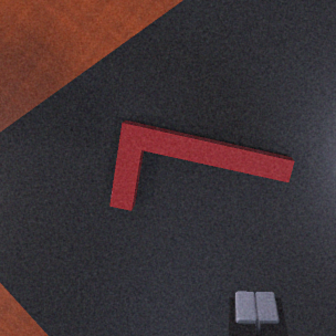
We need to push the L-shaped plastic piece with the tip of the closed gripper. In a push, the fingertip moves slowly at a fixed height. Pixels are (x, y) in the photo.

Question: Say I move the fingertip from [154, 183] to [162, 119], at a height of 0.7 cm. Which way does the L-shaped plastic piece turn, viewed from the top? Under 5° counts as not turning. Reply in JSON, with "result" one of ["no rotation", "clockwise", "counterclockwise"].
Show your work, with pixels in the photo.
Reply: In the photo, it goes mostly up.
The center of mass is at [185, 158].
The push's line passes left of the center of mass.
Pushing up, left of the center of mass, turns it clockwise.
Answer: {"result": "clockwise"}
